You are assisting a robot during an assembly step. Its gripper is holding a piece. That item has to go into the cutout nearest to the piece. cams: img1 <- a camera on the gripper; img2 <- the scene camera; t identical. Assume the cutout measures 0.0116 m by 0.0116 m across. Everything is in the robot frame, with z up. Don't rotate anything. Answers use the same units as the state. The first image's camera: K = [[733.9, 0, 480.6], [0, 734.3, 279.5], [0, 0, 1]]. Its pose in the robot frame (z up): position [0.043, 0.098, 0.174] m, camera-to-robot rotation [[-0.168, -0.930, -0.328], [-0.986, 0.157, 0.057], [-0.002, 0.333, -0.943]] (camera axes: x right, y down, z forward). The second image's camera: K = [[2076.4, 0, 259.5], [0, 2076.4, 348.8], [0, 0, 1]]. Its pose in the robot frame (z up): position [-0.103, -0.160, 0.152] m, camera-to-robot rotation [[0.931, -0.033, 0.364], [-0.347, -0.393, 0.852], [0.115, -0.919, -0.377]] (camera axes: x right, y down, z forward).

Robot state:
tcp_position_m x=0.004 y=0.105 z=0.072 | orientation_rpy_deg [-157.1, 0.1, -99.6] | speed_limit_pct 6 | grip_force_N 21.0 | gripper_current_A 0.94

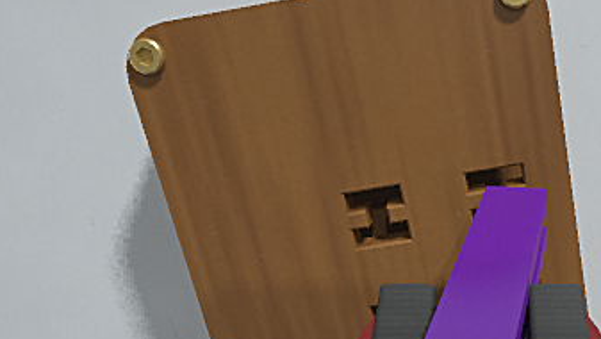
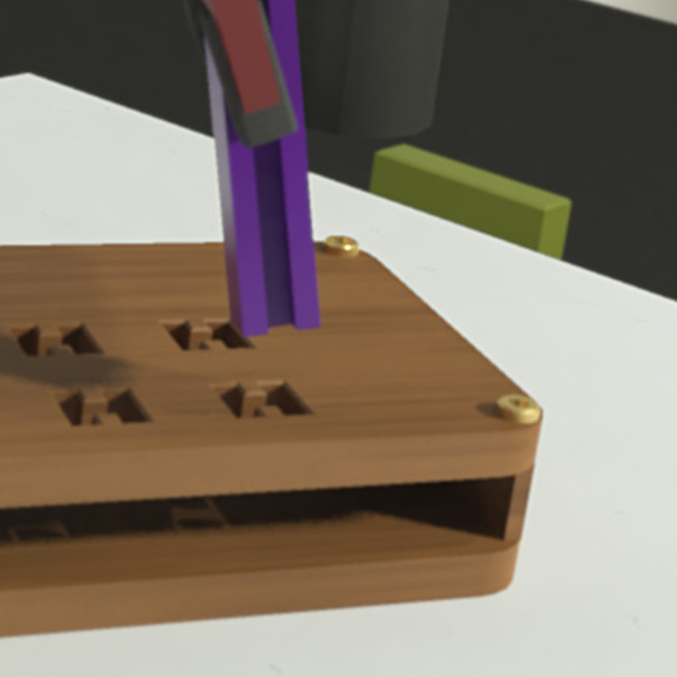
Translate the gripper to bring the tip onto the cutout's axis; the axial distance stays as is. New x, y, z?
x=0.005 y=0.108 z=0.072
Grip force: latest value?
21.0 N
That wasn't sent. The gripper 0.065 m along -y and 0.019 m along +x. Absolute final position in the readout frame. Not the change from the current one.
x=0.023 y=0.040 z=0.072
